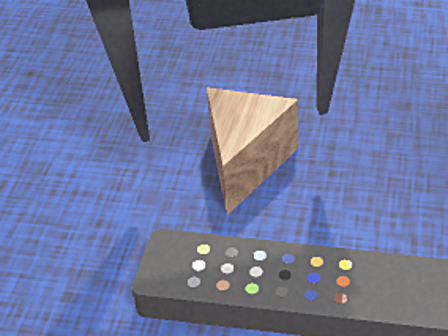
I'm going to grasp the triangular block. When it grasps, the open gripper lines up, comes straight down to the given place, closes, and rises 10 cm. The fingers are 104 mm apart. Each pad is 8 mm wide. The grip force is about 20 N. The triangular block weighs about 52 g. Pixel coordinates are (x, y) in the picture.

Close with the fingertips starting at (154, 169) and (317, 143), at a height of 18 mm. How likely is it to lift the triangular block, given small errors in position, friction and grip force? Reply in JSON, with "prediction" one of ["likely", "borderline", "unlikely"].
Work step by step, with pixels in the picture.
Way in: clear.
The fingers overlap it by 23 mm from their tips.
Width at the pads: 35 mm
Once gripped, the pads press on it about 25° from head-on.
Weight: about 52 g
Center of mass: (244, 141), 10 mm horizontally from the middle of where it's gripped
The pads can hold that.
Answer: {"prediction": "likely"}
